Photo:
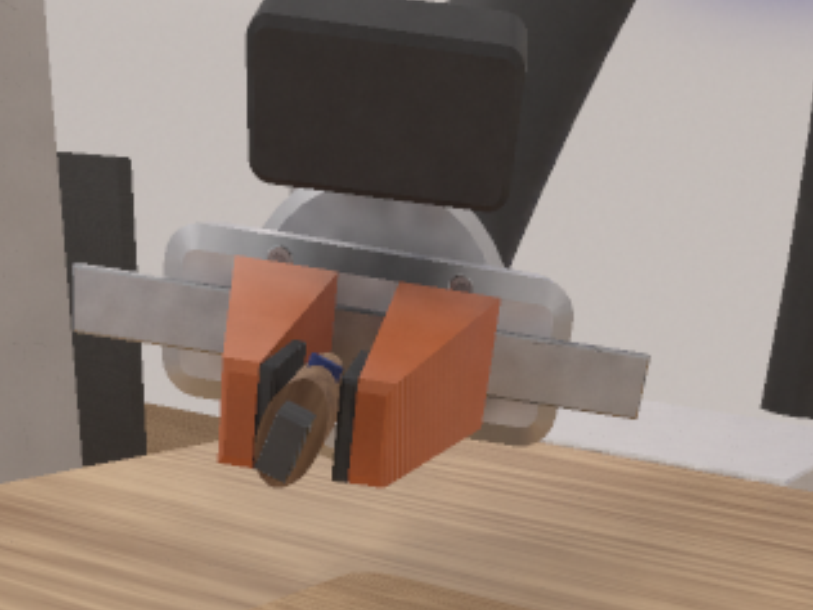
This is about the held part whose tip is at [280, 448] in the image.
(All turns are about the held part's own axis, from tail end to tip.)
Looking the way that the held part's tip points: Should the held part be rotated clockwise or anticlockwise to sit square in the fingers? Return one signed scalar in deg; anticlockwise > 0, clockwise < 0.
-18
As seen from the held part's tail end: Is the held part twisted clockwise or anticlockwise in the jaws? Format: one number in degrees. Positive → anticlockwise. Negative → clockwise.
18
